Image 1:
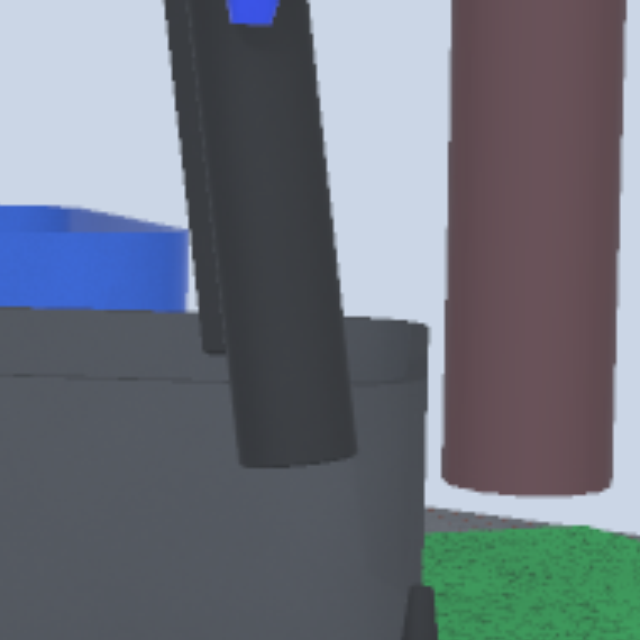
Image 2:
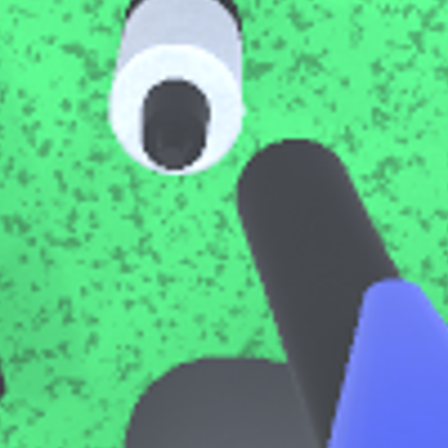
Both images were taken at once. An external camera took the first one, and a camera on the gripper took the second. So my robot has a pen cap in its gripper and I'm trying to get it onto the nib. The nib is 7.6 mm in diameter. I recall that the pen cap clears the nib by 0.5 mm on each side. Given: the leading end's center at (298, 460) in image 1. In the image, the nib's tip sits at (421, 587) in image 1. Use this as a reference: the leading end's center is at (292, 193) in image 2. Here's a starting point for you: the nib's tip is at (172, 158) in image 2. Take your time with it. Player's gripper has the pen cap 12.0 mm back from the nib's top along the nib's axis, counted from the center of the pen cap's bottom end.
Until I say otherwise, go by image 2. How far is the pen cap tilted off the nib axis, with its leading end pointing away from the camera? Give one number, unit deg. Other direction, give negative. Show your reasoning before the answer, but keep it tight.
Leading end at (292, 193)
30 mm back along its center line: (352, 335)
If it were straight, that would be at (305, 323)
The difference has a component of 12.7 px further from the camera
At about 11.33 px/mm, that's 12.7 / 11.33 = 1.1 mm
Its back end leans asin(1.1 / 30) = 2° that way, so its leading end points nearer to the camera
So: -2
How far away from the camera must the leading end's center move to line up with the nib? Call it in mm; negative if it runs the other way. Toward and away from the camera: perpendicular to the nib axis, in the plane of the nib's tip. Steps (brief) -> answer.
Image 2: leading end at (292, 193), nib at (172, 158)
Image 1: leading end at (298, 460), nib at (421, 587)
Let g be the gap along the axis, d the offset away from image 2's camera, and s the offset to the right in image 2
s ≈ 11.9 mm
In image 2 it looks 2.1 mm out along the axis: 0.33 g + 0.94 d - 0.1 s = 2.1
In image 1 it looks 11.3 mm out along the axis: 0.98 g + 0.18 d - 0.03 s = 11.3
Solving: g = 12.0 mm, d = -0.7 mm
So: 0.7
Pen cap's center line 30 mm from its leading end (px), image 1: (263, 141)
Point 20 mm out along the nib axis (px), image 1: (426, 375)
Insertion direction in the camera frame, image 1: [-0.02, 1.00, 0.06]
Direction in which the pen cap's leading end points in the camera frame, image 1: [0.11, 0.99, 0.02]
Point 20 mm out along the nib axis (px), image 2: (165, 230)
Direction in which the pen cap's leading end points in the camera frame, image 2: [-0.16, -0.54, 0.83]
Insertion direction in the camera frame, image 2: [-0.04, -0.51, 0.86]
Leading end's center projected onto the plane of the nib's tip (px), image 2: (288, 152)
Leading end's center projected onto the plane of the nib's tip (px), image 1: (295, 586)
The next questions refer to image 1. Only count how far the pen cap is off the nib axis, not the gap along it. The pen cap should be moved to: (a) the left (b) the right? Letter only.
b
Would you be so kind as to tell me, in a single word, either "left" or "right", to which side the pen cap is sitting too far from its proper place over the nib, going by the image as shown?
left
